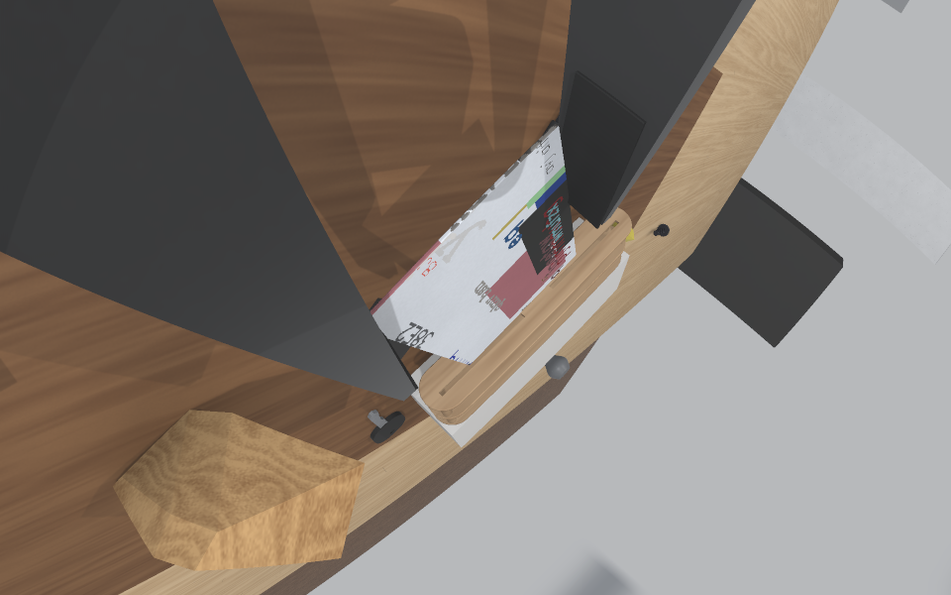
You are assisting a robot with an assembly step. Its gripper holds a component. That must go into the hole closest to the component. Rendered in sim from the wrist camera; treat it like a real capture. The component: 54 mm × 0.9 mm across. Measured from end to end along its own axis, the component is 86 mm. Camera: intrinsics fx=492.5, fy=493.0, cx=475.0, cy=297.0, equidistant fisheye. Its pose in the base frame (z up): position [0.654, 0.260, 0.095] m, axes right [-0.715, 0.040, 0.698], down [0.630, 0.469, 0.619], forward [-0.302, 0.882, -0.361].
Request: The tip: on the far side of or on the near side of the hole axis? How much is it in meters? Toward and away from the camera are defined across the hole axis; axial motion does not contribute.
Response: Near side, 0.0074 m
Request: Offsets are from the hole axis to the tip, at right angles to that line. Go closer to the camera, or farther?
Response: Farther.
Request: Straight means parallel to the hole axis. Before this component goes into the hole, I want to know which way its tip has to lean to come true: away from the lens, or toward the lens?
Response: Toward the lens
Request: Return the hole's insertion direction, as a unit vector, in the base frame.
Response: [-0.06, 1.00, 0.00]
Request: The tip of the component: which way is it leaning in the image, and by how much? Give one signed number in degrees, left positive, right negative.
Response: -10°
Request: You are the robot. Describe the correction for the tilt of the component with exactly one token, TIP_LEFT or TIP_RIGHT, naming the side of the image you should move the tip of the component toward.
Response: TIP_LEFT
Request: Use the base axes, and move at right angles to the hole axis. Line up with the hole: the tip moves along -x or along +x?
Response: +x
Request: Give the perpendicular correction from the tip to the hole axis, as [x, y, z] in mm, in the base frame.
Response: [8.9, 0.5, -17.1]
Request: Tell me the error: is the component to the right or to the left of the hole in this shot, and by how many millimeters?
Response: To the right, 17.8 millimeters
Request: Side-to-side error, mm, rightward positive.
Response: 17.8 mm
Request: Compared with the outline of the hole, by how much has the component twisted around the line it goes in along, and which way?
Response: Clockwise, 2°.
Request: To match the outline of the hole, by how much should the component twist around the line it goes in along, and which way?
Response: Anticlockwise, 2°.
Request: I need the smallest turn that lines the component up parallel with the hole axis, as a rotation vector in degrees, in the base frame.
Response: [3, 0, -15]
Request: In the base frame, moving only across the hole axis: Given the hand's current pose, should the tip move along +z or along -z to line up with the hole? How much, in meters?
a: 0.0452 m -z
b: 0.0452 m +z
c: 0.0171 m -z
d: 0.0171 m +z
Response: c
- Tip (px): [522, 309]
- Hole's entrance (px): [482, 353]
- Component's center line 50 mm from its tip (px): [495, 272]
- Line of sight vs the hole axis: 19°
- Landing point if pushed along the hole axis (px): [521, 364]
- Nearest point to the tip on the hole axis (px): [470, 295]
